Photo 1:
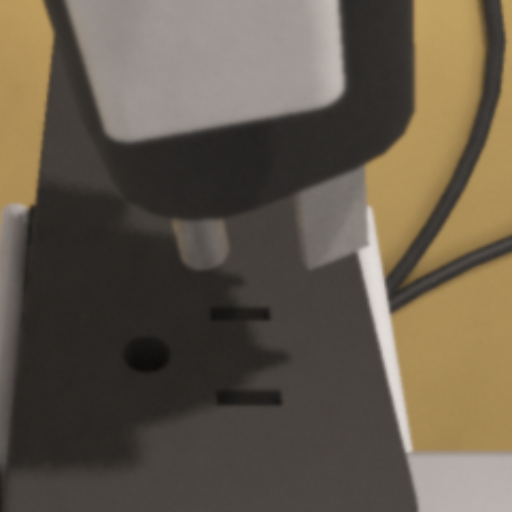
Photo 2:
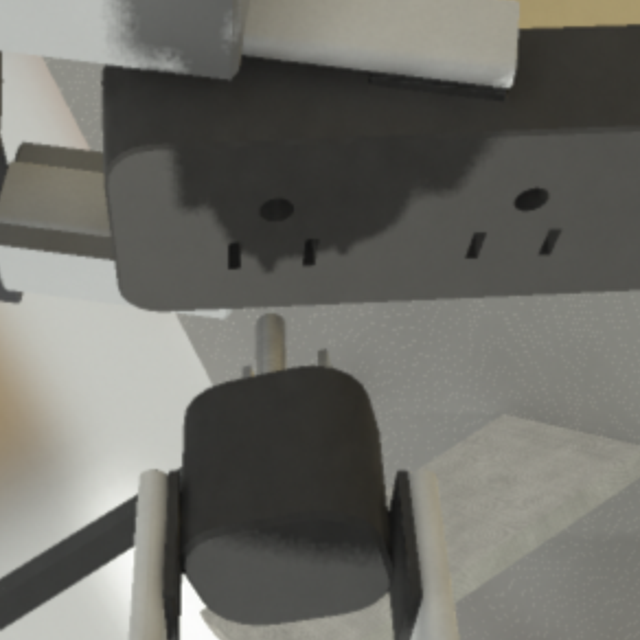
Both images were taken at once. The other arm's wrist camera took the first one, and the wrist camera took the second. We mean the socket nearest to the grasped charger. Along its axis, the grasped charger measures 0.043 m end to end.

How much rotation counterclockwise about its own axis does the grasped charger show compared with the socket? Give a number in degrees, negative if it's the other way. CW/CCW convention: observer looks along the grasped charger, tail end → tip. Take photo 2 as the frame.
18.0
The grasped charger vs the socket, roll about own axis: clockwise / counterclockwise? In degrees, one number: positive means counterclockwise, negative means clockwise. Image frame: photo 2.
18.0
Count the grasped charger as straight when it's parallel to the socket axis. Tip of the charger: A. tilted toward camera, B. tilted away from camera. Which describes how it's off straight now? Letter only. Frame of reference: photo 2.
B
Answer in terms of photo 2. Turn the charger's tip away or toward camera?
toward
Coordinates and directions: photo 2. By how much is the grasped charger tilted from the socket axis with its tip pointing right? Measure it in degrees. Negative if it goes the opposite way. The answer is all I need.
2.6
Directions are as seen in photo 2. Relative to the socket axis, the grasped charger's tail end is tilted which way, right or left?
Left
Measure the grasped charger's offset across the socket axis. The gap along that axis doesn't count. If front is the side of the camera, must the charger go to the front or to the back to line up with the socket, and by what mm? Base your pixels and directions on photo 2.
To the front, 5.2 mm.
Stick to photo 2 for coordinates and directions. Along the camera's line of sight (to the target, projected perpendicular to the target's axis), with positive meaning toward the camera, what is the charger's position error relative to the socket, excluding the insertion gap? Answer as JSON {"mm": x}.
{"mm": -5.2}
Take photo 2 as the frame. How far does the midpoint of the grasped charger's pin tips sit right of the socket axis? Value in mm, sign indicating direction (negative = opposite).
-0.9
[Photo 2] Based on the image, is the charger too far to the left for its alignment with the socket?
Yes
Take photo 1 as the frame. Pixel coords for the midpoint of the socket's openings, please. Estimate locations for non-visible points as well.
(198, 354)
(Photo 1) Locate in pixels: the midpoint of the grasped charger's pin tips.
(260, 233)
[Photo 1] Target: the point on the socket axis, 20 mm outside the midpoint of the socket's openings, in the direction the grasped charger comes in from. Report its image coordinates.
(208, 218)
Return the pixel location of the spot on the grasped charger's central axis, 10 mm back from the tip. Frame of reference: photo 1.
(247, 159)
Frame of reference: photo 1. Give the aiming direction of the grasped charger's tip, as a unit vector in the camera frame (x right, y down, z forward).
[0.21, 0.65, 0.73]
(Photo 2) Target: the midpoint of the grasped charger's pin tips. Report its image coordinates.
(280, 347)
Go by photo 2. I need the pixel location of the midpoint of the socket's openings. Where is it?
(274, 234)
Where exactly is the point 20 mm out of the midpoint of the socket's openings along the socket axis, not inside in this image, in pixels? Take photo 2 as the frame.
(285, 338)
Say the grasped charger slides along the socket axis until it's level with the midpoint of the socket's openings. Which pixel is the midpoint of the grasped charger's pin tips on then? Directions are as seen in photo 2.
(271, 255)
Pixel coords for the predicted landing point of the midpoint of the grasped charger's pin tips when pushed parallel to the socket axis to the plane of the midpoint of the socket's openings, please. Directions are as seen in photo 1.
(245, 355)
